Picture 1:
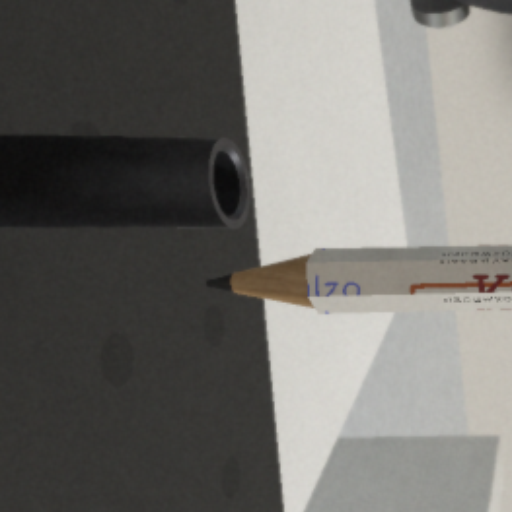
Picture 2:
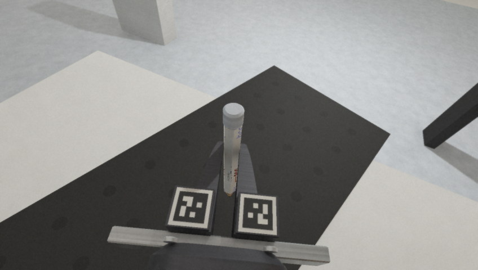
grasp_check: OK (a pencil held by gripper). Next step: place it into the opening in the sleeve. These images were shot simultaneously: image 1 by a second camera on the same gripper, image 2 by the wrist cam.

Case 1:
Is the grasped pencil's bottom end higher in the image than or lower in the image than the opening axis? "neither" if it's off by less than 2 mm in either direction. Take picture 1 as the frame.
Lower
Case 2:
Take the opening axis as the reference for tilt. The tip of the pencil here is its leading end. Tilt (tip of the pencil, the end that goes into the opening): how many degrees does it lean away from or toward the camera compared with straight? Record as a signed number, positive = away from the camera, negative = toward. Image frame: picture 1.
-2°
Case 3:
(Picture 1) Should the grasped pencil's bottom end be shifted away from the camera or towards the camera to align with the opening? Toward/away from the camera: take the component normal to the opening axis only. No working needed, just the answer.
Away
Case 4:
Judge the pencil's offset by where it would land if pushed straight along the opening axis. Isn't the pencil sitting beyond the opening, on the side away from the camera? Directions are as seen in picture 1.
No
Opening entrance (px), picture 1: [230, 183]
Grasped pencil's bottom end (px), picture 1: [207, 283]
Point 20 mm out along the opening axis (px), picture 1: [354, 185]
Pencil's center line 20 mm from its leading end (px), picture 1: [348, 280]
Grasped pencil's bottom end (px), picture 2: [229, 196]
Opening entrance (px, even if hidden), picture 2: [200, 194]
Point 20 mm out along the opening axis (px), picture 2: [199, 183]
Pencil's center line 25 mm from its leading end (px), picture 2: [229, 181]
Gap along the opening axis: 3.0 mm
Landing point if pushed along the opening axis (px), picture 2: [229, 198]
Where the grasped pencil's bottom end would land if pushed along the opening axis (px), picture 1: [186, 283]
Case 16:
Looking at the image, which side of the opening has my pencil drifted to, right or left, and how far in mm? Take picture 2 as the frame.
Right, 22.7 mm
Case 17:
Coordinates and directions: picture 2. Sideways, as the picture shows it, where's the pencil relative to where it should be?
Too far right
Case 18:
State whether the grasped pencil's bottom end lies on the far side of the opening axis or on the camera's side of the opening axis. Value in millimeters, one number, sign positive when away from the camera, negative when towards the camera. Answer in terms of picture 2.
-3.3
